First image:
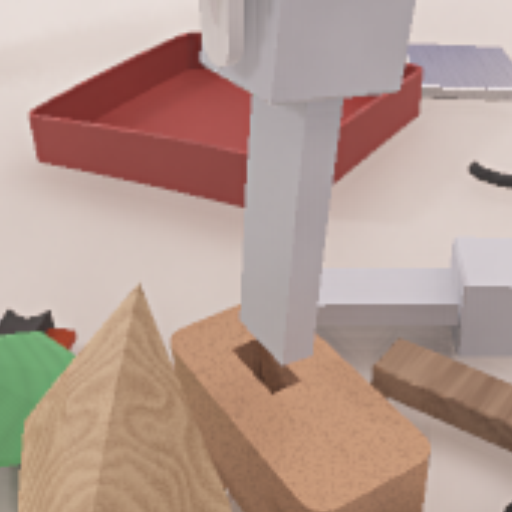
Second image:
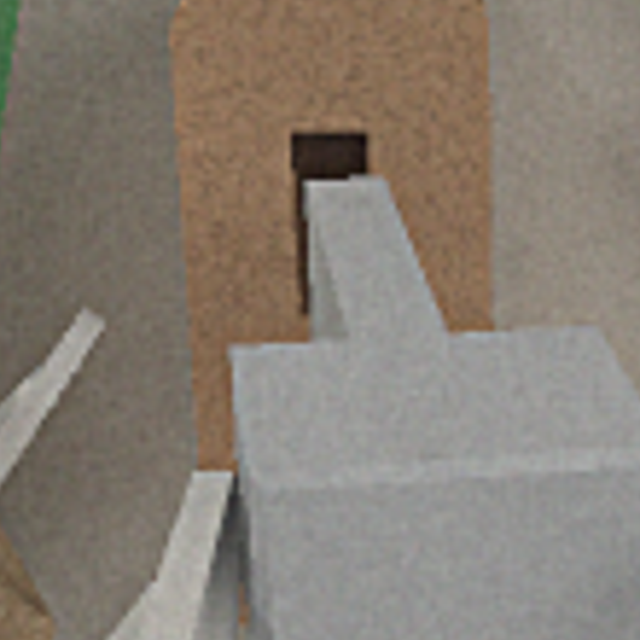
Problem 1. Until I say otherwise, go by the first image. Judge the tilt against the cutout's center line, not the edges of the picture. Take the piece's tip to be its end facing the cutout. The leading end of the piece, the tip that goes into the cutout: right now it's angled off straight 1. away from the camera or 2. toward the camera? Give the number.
2
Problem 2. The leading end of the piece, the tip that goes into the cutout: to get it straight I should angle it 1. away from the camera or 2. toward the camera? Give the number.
1
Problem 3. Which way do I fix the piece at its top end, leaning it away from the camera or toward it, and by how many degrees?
Toward the camera, 2°
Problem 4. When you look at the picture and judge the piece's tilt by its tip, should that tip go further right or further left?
The tip should go further right.
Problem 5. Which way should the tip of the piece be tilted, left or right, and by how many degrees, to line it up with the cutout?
Right, 6 degrees
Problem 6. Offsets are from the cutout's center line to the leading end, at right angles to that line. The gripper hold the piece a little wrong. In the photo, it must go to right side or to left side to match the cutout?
Left side
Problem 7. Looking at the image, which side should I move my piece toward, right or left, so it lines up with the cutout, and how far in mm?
Left, 2.7 mm
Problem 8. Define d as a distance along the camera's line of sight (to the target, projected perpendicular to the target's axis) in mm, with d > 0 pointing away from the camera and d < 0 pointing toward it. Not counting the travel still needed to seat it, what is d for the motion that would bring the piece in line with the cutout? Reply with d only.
1.5
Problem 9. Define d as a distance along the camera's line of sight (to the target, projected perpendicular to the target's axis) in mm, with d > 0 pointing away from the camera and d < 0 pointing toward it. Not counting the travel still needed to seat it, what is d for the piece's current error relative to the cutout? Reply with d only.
-1.5
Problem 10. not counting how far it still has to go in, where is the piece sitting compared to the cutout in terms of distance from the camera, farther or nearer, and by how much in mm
nearer, 1.5 mm
